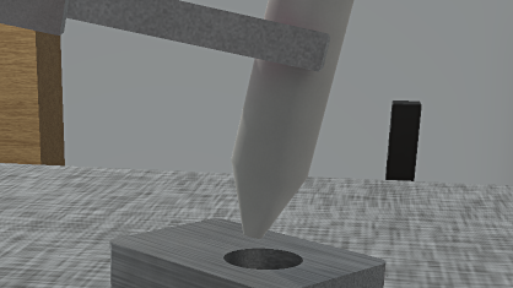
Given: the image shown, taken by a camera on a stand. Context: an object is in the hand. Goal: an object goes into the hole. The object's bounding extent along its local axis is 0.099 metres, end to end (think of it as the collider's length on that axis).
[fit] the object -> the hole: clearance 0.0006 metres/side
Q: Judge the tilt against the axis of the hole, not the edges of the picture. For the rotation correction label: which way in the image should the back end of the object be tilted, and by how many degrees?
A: Left, 11°

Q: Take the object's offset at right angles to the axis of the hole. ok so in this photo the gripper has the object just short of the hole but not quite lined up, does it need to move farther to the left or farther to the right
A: farther to the right

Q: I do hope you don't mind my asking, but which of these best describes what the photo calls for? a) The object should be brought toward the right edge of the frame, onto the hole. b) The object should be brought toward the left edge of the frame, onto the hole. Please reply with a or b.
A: a

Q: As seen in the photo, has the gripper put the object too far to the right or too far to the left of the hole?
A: It has put it too far to the left.

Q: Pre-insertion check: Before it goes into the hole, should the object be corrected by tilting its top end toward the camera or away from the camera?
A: Its top end should be tilted 2° toward the camera.

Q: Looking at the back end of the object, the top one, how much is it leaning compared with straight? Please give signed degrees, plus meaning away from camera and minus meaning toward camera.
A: +2°
